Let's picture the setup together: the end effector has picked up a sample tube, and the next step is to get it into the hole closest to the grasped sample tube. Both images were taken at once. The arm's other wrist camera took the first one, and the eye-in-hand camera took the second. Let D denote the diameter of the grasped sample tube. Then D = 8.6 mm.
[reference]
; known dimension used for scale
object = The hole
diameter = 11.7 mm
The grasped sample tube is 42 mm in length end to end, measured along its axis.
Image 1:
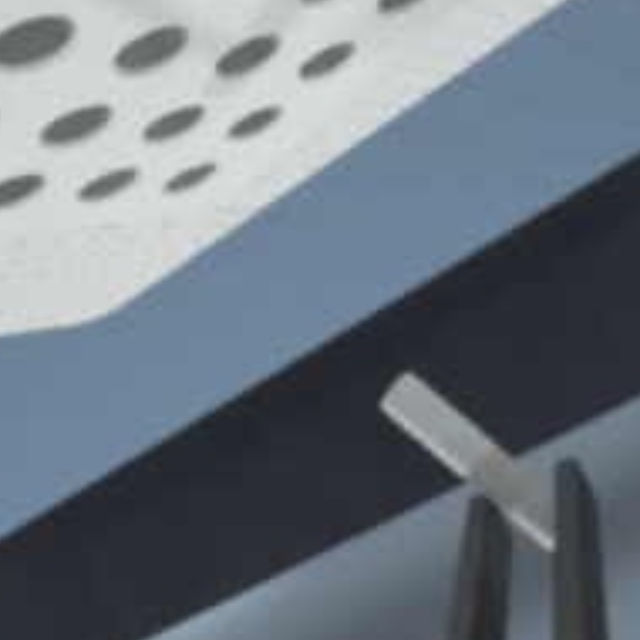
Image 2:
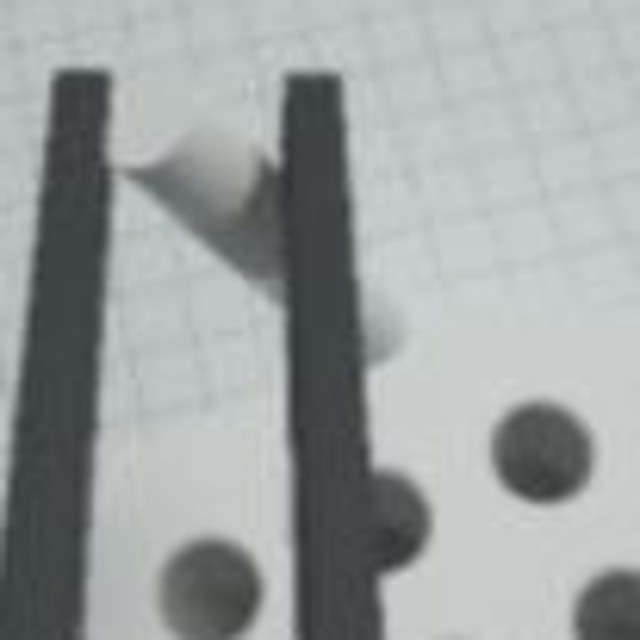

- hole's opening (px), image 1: (257, 124)
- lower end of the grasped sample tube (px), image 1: (395, 389)
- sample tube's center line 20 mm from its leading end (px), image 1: (475, 457)
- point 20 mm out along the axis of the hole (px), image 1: (307, 219)
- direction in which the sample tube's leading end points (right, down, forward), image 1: [-0.76, -0.64, 0.01]
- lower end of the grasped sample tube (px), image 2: (370, 326)
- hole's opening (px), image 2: (377, 520)
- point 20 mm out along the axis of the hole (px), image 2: (375, 456)
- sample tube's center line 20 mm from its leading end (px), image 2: (273, 236)
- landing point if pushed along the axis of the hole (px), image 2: (377, 531)
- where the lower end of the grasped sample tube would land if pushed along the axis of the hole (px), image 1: (254, 122)
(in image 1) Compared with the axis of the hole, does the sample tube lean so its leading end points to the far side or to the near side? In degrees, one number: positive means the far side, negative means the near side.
+6.2
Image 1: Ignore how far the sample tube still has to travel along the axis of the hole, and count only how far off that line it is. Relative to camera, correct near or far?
Far
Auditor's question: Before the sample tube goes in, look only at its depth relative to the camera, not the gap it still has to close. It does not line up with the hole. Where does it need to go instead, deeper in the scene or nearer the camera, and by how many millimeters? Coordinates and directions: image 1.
Deeper in the scene, 1.2 mm
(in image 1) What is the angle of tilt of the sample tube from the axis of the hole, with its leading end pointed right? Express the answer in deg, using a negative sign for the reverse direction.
-22.0
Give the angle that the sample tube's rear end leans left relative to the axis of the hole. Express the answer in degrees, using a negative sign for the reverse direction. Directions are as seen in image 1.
-22.0
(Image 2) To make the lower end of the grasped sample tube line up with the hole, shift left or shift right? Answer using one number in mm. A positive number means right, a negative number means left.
+0.1
